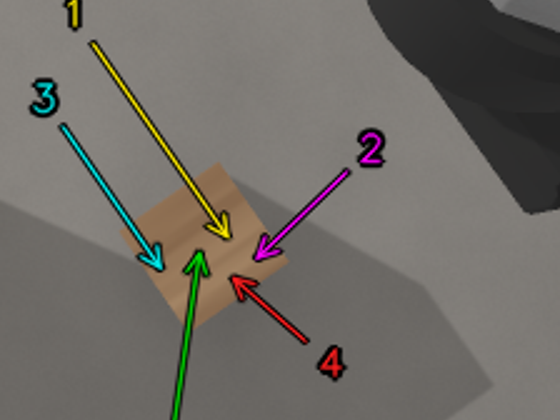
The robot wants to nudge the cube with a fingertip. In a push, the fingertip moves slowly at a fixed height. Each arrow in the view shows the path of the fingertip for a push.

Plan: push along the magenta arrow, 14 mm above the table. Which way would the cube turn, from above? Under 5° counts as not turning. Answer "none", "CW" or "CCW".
CW
